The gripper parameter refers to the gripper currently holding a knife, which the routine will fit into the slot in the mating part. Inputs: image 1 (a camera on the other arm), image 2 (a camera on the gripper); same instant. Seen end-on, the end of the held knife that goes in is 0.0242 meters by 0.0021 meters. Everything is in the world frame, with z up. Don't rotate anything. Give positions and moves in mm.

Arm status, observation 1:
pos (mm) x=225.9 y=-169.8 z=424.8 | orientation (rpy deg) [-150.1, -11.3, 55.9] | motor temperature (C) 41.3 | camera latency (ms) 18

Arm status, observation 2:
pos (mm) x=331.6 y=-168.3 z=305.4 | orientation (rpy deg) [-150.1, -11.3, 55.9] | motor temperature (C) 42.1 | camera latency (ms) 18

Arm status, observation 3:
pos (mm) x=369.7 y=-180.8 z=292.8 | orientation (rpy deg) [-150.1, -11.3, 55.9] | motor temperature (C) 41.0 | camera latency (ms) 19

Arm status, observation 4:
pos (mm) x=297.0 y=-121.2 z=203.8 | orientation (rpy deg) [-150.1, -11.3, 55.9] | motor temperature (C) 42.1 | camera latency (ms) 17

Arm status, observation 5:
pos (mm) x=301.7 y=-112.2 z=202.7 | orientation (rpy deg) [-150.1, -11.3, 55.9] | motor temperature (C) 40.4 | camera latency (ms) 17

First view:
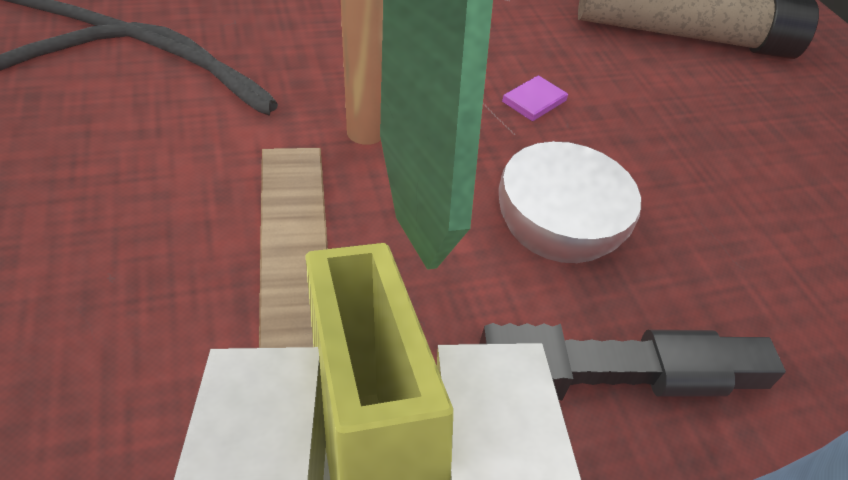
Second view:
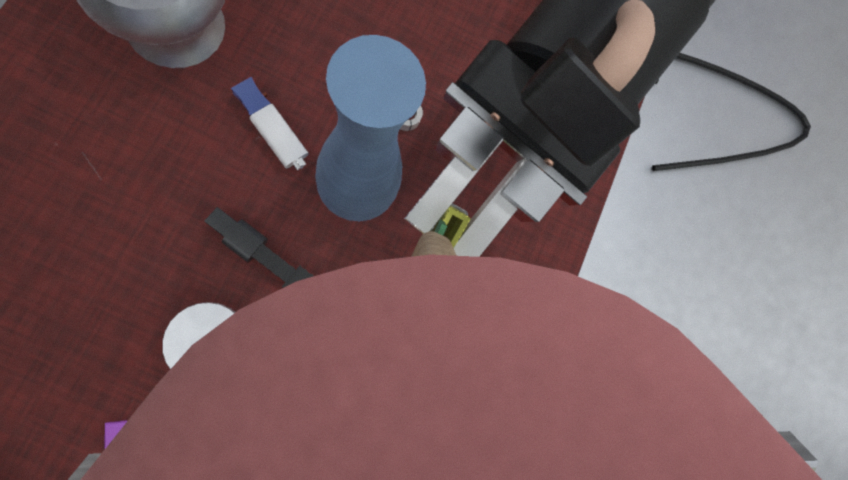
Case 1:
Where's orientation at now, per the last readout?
[-150.1, -11.3, 55.9]
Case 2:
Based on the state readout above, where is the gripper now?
x=301.7 y=-112.2 z=202.7
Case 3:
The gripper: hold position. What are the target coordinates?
x=301.7 y=-112.2 z=202.7
